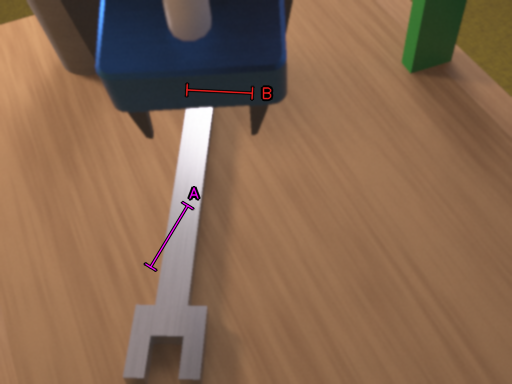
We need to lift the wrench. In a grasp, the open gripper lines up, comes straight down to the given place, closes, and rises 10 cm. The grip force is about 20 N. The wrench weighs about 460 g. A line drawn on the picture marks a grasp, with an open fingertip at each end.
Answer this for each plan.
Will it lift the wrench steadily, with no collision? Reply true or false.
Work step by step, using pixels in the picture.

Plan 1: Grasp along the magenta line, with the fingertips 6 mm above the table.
Open fingertips: (150, 267) and (187, 205)
Way in: a finger hits the wrench at (183, 200).
Answer: false
